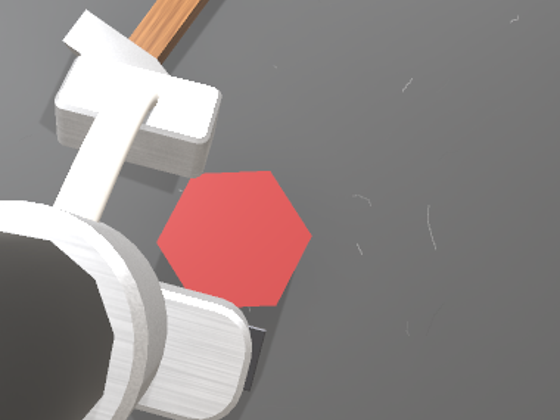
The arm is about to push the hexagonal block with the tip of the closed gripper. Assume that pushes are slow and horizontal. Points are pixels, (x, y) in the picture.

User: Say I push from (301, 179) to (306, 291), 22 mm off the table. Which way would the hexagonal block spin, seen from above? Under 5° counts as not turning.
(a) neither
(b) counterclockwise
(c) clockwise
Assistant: c

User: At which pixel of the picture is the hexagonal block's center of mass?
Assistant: (234, 240)
